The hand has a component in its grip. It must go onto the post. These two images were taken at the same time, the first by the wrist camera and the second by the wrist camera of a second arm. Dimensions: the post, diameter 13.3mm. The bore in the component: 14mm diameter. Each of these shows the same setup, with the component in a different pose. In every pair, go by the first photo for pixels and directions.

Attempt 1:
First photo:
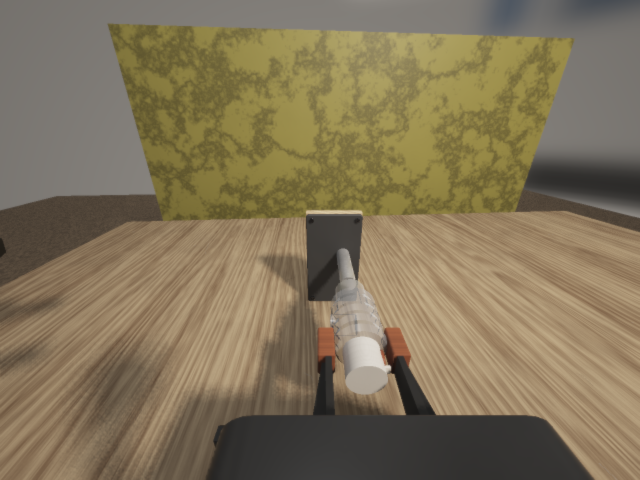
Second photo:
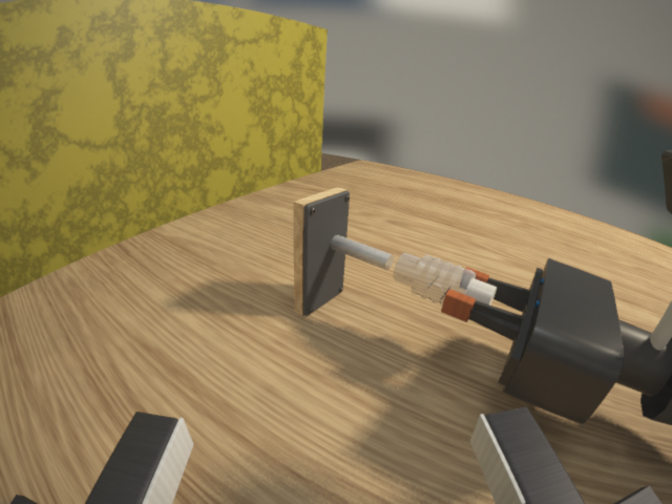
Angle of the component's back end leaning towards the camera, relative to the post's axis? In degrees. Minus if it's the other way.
0
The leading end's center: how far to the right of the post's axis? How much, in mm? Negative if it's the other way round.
0
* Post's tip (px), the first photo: [348, 284]

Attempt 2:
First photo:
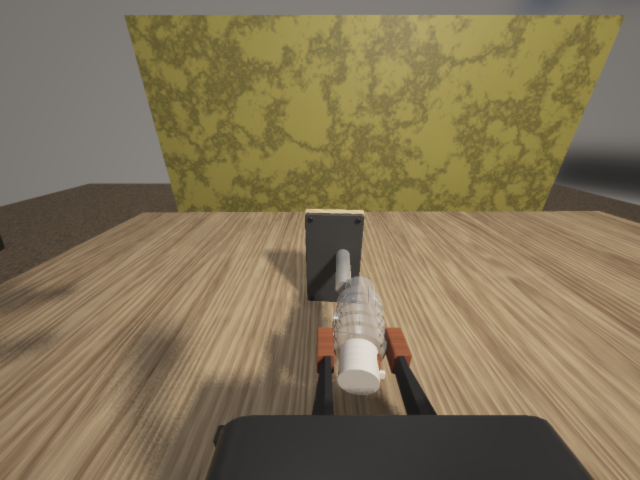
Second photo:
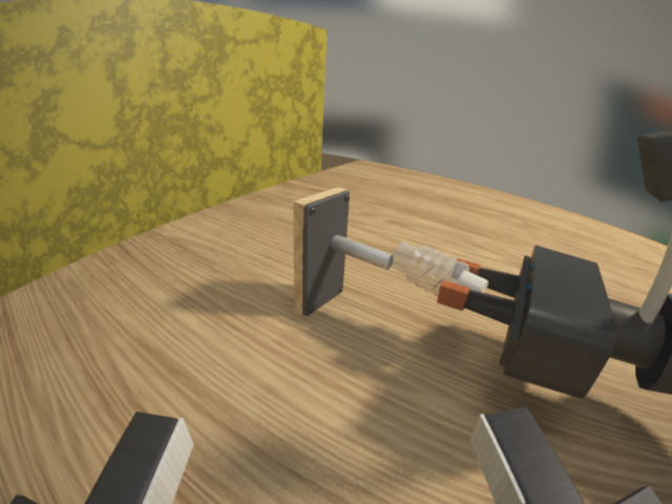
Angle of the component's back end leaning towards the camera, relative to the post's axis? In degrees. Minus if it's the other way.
-2
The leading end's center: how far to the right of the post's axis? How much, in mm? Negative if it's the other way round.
13
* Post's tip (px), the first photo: [343, 288]

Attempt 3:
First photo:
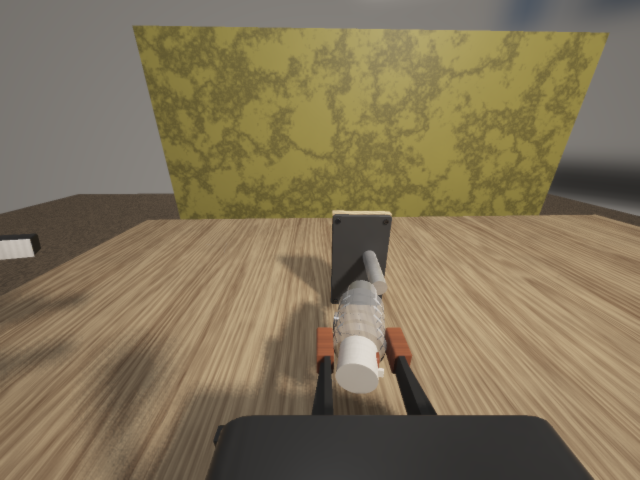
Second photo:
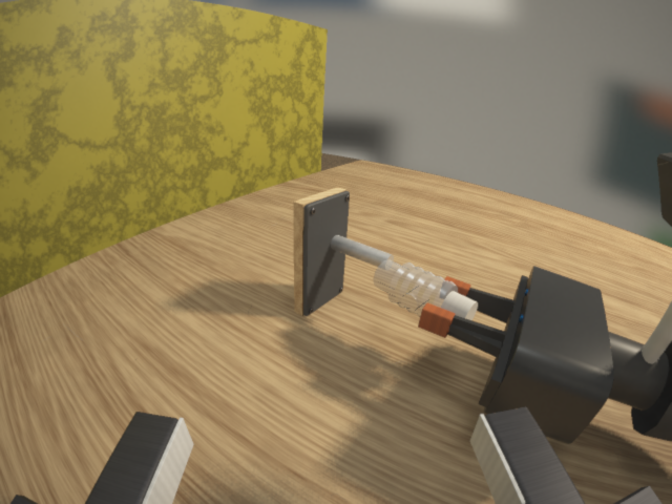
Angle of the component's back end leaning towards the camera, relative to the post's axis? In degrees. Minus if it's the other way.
3
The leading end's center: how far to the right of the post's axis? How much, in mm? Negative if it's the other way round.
-14
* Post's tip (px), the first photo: [378, 288]
